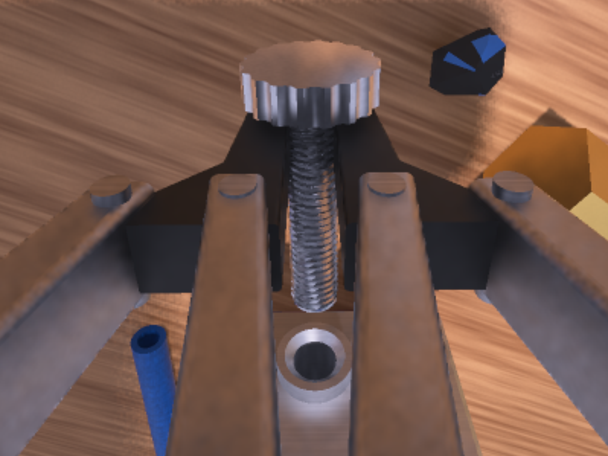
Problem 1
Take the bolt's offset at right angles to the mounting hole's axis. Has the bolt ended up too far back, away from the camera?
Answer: No
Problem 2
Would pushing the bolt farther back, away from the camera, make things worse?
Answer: No
